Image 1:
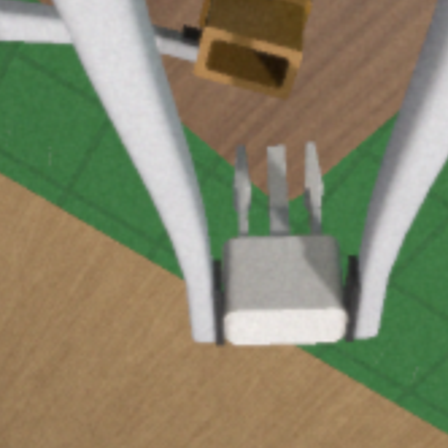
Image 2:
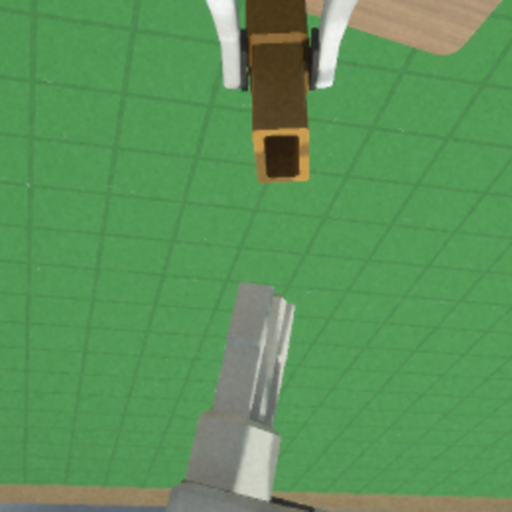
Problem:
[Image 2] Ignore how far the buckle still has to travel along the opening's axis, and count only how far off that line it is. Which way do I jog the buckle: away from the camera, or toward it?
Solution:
toward
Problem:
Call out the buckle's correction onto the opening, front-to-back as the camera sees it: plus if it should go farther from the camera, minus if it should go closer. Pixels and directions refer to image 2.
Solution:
-8.3 mm
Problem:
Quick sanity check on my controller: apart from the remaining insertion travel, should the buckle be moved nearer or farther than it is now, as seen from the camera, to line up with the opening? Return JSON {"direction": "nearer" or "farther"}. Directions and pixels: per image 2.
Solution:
{"direction": "nearer"}
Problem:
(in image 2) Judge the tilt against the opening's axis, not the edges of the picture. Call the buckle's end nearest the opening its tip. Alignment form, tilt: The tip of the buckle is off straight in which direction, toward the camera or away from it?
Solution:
The tip is off straight by 9° toward the camera.
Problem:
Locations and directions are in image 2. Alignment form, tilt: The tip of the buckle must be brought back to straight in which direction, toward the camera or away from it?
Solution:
The tip must be brought back 9° away from the camera.
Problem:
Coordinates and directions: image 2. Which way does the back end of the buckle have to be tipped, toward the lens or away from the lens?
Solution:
Toward the lens
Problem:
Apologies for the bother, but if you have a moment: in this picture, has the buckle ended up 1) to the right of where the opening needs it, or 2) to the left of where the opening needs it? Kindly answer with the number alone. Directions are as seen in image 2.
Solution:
2
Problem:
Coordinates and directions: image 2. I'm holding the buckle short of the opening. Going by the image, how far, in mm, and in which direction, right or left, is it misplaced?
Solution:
3.7 mm, left
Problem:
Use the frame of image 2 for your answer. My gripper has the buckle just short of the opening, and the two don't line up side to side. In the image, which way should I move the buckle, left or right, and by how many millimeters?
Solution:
Right, 3.7 mm
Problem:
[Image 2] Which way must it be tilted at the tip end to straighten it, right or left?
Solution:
left
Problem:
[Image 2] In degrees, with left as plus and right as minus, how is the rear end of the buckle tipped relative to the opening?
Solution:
+13°
